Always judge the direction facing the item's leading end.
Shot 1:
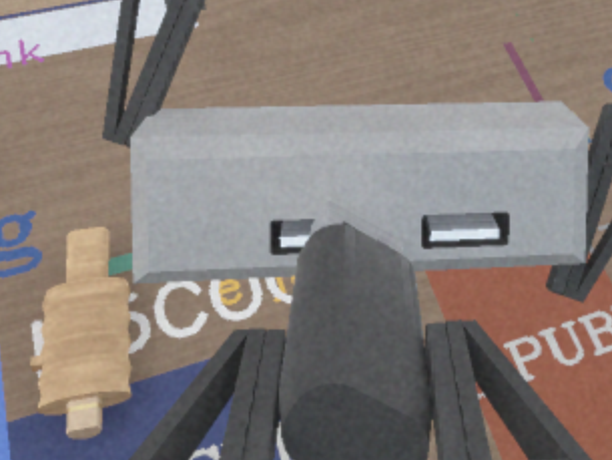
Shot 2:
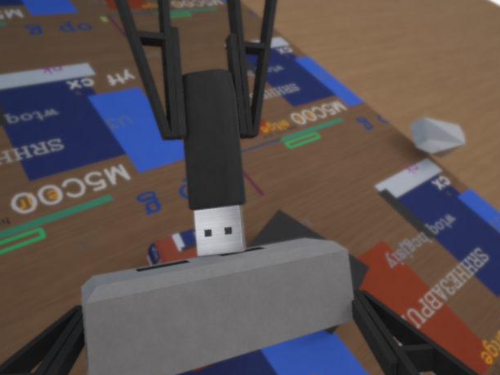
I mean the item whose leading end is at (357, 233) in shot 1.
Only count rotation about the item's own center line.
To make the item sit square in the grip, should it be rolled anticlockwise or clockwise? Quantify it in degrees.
31.6° clockwise
